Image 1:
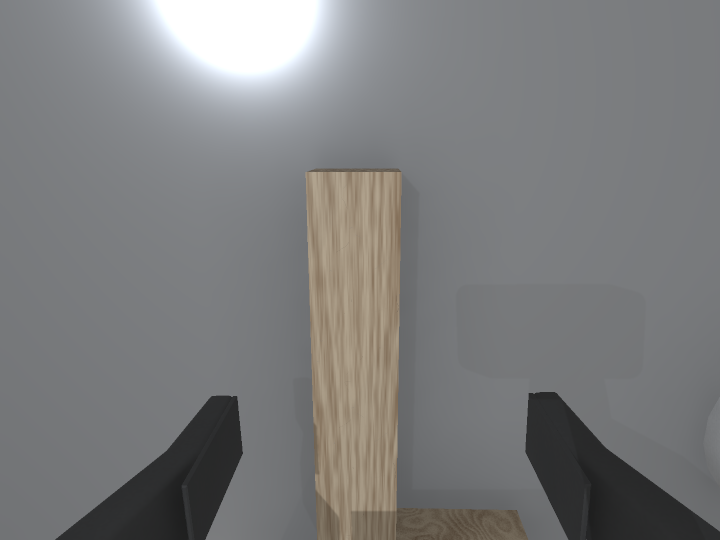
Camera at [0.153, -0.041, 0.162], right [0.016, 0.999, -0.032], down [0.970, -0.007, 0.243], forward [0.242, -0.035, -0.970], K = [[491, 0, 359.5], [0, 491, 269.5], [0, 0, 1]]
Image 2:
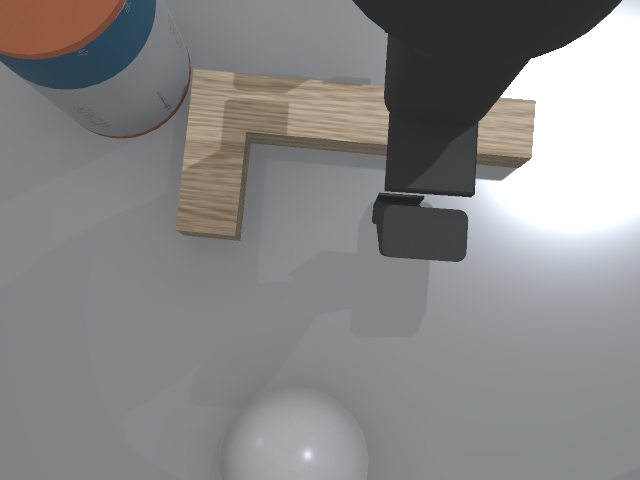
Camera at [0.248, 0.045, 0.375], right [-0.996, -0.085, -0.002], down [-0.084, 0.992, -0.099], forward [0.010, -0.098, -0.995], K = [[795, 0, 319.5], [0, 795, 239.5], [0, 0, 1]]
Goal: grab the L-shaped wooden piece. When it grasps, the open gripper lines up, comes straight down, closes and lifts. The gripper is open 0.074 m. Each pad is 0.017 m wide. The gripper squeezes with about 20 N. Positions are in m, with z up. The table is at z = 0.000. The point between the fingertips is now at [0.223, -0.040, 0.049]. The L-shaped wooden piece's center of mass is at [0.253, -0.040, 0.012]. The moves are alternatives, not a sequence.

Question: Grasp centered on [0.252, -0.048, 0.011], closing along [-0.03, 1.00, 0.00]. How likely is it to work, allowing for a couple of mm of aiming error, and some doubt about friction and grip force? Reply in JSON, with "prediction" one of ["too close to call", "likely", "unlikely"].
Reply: {"prediction": "likely"}

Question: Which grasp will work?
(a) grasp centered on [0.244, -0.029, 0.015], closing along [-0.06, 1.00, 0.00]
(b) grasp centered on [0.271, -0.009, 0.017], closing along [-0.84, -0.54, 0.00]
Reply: (a)

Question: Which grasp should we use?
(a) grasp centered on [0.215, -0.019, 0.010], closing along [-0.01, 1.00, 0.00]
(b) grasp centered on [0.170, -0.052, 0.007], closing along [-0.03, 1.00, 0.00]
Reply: (b)

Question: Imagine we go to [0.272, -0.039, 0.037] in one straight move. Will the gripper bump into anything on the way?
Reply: No.

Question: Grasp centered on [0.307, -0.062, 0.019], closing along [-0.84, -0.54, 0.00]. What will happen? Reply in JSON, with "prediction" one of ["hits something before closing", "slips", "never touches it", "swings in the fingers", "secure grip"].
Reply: {"prediction": "hits something before closing"}

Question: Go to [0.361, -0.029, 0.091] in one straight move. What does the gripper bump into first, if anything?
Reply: The can

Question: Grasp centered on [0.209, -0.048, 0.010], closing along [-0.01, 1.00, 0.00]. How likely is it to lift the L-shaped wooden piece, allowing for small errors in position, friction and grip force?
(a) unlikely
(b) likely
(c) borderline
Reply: b
